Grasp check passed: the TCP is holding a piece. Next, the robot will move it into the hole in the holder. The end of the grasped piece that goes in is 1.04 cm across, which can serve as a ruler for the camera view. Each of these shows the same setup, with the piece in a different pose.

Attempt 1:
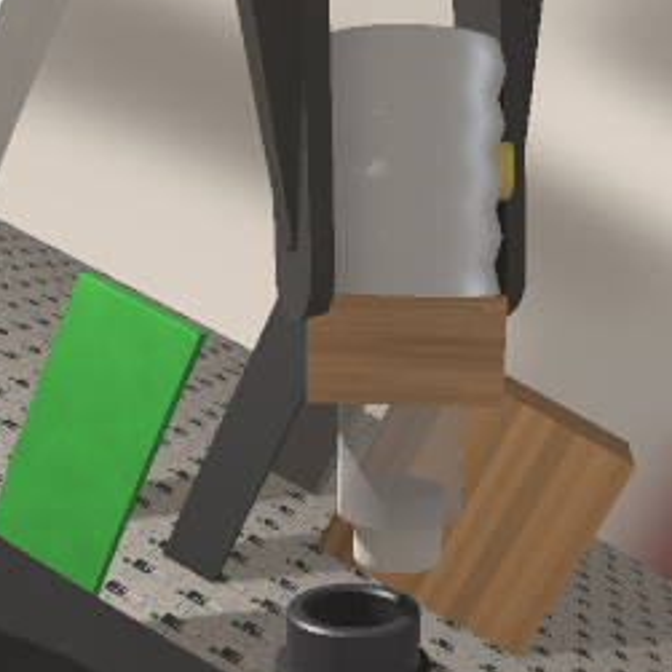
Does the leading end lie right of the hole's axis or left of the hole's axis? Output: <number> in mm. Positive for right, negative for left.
5.0
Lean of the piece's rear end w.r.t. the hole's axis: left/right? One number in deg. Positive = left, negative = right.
0
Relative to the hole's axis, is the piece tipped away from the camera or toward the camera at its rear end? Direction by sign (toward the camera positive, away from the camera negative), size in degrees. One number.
0
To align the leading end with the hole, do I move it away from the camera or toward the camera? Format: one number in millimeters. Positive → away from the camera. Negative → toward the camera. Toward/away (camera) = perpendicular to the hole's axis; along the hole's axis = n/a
-1.8
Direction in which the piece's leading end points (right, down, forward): [-0.02, 0.96, 0.27]

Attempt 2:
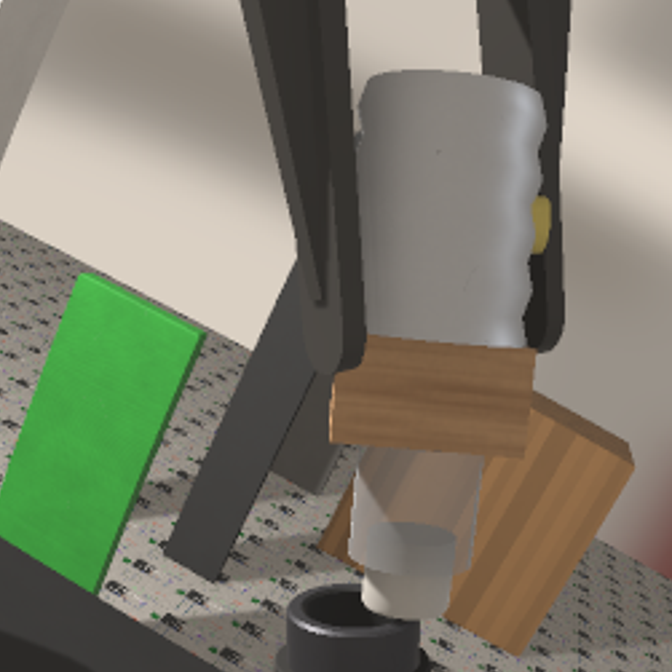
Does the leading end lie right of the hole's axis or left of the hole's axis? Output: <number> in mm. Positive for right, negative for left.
6.0
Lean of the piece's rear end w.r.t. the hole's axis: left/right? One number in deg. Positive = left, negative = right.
-4
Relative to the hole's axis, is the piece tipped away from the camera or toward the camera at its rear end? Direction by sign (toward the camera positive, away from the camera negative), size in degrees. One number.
-3
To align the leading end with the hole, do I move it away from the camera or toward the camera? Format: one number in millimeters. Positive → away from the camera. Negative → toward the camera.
0.5
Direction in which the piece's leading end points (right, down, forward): [-0.09, 0.97, 0.22]

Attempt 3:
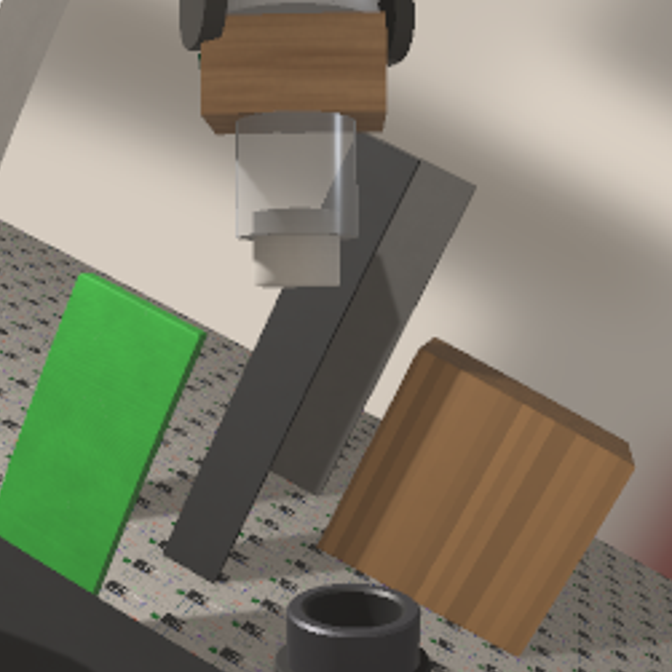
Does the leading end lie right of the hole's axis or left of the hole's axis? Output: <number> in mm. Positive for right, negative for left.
-7.2
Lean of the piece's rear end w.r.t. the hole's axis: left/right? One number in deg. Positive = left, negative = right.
1
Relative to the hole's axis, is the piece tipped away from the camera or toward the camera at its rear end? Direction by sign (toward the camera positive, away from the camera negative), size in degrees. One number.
-5
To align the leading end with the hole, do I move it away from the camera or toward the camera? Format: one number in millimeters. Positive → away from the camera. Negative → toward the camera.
-9.0
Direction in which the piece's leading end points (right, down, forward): [0.00, 0.98, 0.19]

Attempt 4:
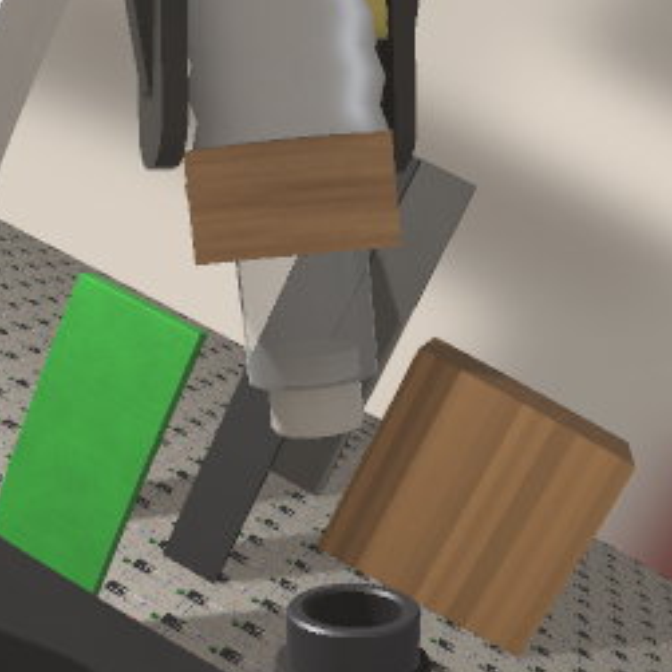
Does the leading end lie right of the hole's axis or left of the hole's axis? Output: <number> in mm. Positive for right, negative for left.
-4.4
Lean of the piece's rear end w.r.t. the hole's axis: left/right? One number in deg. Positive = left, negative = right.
6
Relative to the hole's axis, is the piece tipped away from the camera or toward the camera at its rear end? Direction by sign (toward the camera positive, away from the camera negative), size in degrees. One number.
3
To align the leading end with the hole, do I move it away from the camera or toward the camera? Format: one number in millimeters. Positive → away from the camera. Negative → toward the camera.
-0.2
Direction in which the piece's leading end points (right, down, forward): [0.09, 0.94, 0.32]

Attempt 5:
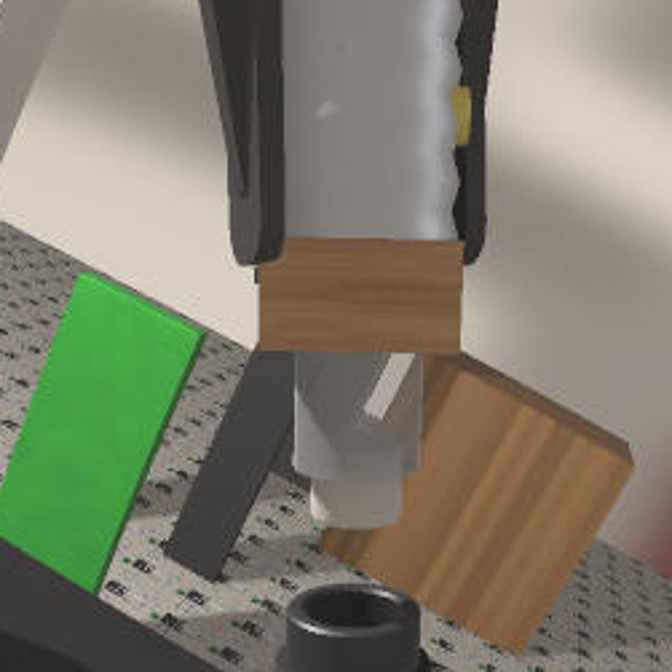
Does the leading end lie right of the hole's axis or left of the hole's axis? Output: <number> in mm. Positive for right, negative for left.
0.0
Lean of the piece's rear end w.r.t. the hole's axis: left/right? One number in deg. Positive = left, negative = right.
0
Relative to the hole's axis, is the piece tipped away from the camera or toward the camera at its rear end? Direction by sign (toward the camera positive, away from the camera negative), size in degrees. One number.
0
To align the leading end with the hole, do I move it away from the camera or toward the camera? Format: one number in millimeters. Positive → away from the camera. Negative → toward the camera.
0.0
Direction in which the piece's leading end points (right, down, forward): [-0.02, 0.96, 0.27]

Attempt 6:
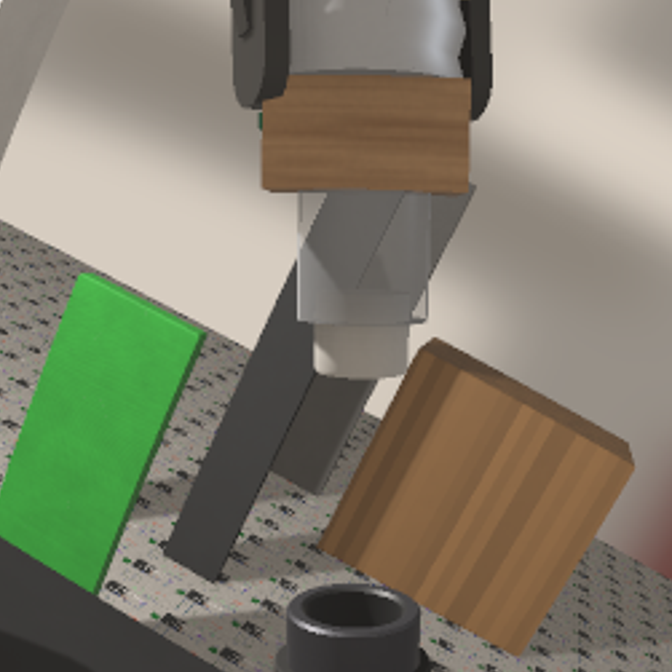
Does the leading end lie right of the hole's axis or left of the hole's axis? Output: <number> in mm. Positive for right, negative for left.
0.3
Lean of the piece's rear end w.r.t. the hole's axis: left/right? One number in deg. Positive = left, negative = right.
0
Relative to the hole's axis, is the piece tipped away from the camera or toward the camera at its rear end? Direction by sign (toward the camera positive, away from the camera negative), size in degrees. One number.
0
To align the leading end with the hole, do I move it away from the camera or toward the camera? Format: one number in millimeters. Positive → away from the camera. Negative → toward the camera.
0.5
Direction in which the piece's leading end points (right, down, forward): [-0.02, 0.96, 0.27]

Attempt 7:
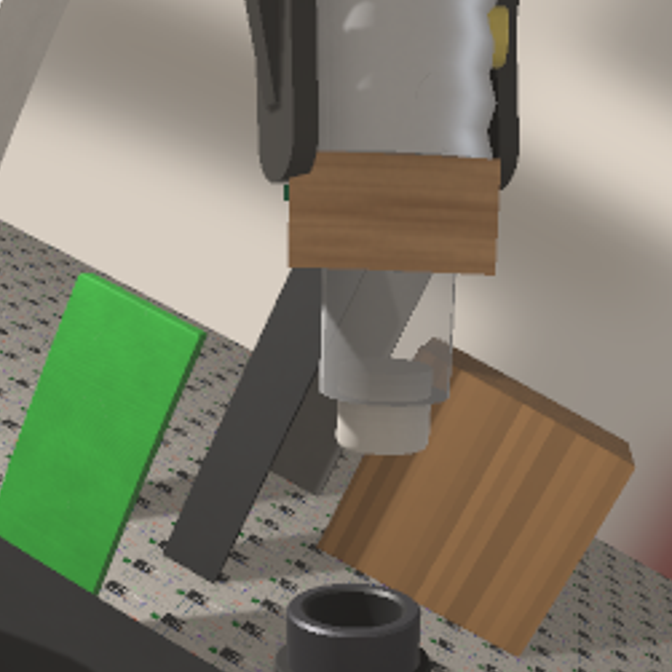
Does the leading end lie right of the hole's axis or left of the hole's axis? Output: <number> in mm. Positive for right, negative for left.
2.8
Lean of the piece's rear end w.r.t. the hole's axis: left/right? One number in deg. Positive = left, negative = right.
-1
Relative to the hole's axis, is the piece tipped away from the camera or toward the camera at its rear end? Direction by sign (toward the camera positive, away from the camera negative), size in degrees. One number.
2
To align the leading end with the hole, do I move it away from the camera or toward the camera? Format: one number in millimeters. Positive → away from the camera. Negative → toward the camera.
0.9
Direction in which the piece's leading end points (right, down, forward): [-0.03, 0.95, 0.30]

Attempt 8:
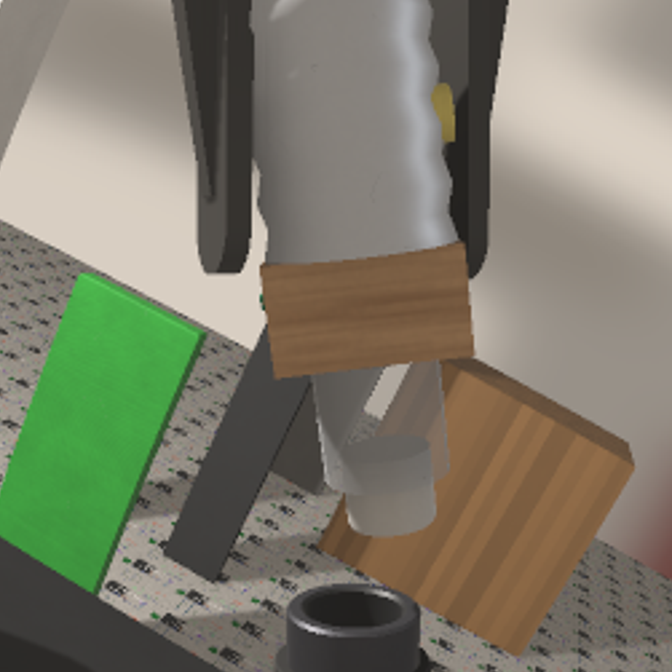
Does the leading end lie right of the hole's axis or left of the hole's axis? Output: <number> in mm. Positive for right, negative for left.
4.3
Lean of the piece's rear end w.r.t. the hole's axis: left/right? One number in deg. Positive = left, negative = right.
8
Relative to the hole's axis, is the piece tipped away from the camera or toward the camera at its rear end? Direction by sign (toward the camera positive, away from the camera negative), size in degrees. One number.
4
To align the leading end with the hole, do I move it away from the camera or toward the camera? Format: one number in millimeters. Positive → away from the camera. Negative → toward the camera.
-1.5
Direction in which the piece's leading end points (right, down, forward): [0.12, 0.94, 0.33]
